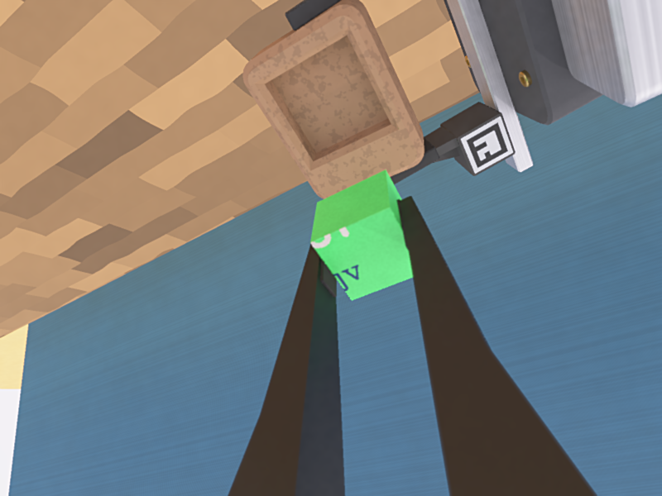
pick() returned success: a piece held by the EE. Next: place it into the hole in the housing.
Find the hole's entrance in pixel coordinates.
[327, 106]
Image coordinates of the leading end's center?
[368, 215]
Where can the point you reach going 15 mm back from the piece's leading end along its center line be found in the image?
[368, 243]
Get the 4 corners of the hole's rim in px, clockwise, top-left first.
[262, 86], [346, 36], [391, 126], [312, 164]
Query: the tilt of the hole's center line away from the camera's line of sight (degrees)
22
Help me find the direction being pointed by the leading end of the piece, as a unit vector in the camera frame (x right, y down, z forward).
[0.06, -0.58, 0.81]
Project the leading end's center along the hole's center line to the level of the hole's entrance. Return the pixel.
[373, 176]
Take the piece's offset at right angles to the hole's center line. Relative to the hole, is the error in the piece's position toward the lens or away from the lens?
Away from the lens
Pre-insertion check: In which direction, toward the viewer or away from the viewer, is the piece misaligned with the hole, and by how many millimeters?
Away from the viewer, 20.6 mm
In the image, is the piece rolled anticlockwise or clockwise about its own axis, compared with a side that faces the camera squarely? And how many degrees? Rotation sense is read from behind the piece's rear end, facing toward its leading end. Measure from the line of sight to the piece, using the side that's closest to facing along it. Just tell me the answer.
26° anticlockwise
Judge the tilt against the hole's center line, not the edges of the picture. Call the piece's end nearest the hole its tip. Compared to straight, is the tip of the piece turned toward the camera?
No
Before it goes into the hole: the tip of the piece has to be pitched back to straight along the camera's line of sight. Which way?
Toward the lens
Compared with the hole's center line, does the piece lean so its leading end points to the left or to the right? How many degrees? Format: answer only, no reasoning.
4° left
